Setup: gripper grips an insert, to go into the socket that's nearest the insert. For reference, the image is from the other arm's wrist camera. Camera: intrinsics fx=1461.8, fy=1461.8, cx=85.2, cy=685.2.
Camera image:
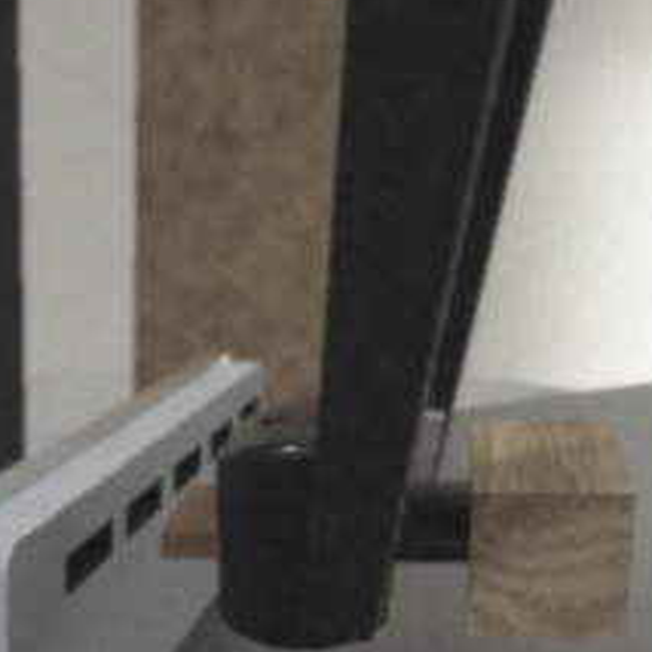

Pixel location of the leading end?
(176, 518)
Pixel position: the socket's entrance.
(90, 555)
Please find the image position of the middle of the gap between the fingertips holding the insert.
(372, 556)
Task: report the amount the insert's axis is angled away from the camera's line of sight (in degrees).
79
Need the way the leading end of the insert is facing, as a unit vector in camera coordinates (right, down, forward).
[-0.97, -0.03, 0.24]
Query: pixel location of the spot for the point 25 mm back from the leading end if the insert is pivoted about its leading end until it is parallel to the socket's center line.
(322, 527)
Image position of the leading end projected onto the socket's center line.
(182, 561)
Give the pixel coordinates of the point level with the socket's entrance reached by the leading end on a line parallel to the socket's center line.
(82, 513)
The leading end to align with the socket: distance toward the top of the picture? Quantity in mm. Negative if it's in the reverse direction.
-7.3
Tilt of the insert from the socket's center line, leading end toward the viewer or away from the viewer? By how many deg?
1 degree toward
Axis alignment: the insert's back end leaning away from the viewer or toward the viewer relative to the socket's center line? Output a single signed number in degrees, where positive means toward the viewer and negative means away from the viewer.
-1
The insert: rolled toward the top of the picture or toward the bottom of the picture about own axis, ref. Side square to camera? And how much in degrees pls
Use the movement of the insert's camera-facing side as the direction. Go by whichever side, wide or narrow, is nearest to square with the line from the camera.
16 degrees down
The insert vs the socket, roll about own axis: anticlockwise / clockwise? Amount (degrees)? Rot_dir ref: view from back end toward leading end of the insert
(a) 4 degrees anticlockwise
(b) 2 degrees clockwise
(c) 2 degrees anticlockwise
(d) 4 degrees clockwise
a
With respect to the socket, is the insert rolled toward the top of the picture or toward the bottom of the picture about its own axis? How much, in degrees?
4 degrees down
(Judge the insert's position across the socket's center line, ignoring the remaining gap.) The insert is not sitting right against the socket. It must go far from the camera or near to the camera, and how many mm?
Far from the camera, by 7.5 mm.
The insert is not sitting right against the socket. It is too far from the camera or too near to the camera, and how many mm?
Too near to the camera, by 7.5 mm.
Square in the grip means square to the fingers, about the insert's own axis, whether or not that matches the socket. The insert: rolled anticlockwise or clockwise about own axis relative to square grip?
clockwise
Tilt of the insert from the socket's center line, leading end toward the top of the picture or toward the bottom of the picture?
down
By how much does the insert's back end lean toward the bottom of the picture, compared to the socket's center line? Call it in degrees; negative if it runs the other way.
-3
